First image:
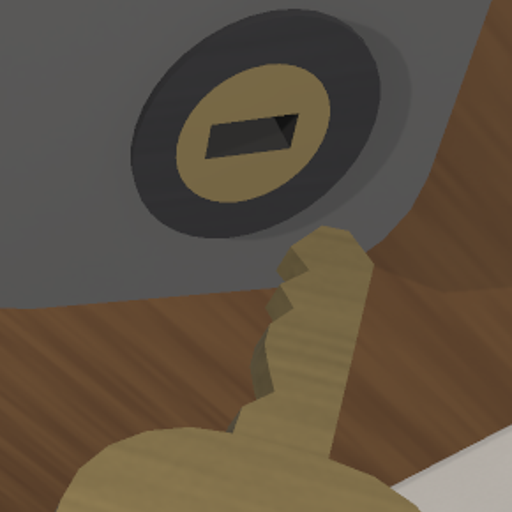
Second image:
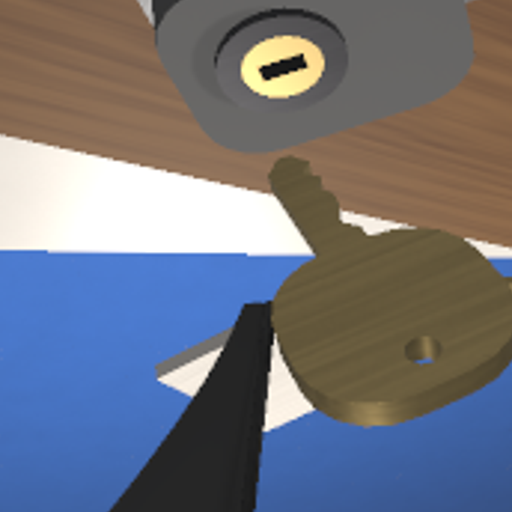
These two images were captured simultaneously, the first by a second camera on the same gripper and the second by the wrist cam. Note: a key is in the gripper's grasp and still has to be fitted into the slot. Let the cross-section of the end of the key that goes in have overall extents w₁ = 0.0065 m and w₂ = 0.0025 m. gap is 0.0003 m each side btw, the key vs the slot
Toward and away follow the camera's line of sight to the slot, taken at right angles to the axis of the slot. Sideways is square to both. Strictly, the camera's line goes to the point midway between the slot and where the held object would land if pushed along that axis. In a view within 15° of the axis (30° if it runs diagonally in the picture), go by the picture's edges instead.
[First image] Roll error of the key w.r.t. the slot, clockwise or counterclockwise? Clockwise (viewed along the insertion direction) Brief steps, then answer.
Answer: Across its tip, its midline runs from [314, 237] to [340, 243]
Matched to the slot, that would run from [313, 239] to [341, 241]
So it's rolled about 12° clockwise
Answer: Clockwise
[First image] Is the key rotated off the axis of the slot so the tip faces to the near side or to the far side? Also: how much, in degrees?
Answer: Near side, 2°
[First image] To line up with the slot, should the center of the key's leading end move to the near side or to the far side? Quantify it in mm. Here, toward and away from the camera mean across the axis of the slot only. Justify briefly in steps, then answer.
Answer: The first image: tip at [327, 240], slot at [250, 136]
The second image: tip at [284, 165], slot at [283, 67]
Let g be the gap along the axis, d the offset away from the first image's camera, and s the offset to the right in the first image
s ≈ 1.6 mm
In the first image it looks 10.4 mm out along the axis: 0.45 g + 0.89 d - 0.01 s = 10.4
In the second image it looks 13.2 mm out along the axis: 0.7 g - 0.54 d + 0.47 s = 13.2
Solving: g = 19.3 mm, d = 2.0 mm
Answer: Near side, 2.0 mm
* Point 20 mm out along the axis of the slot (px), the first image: [298, 239]
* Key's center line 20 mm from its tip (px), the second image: [339, 242]
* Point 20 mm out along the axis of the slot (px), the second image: [303, 167]
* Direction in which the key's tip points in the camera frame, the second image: [-0.42, -0.51, 0.75]
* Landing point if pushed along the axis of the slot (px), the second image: [266, 68]
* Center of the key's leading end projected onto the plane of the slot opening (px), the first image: [277, 141]
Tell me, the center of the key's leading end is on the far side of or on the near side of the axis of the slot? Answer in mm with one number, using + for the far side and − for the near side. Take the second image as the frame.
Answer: -0.3
